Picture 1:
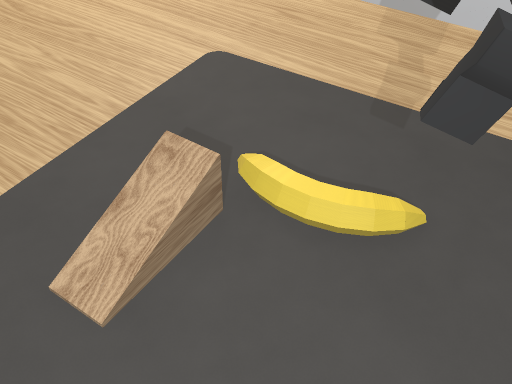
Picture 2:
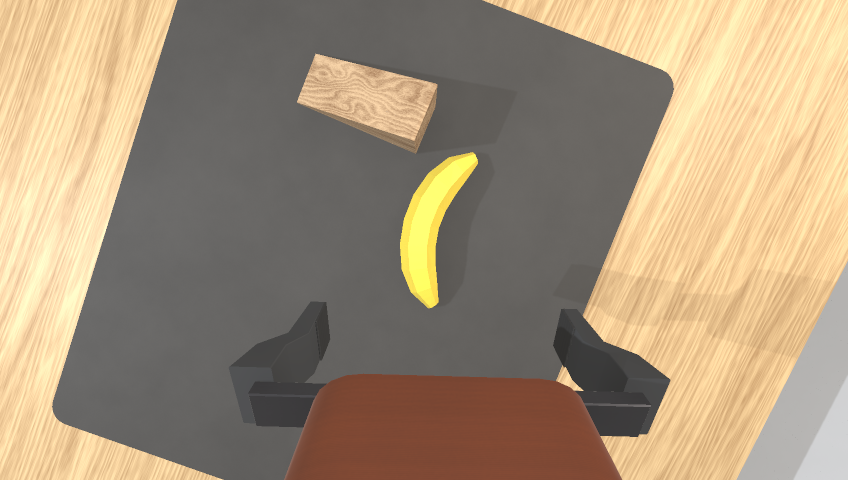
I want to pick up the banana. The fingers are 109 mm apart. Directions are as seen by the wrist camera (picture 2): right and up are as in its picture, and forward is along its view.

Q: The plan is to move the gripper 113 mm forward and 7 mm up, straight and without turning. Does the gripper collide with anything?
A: Yes

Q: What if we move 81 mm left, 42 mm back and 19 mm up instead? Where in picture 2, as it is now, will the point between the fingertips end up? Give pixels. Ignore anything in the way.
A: [221, 299]

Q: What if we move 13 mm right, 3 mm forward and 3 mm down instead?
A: [469, 328]

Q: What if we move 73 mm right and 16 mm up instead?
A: [594, 290]

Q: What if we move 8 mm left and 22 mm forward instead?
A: [426, 313]
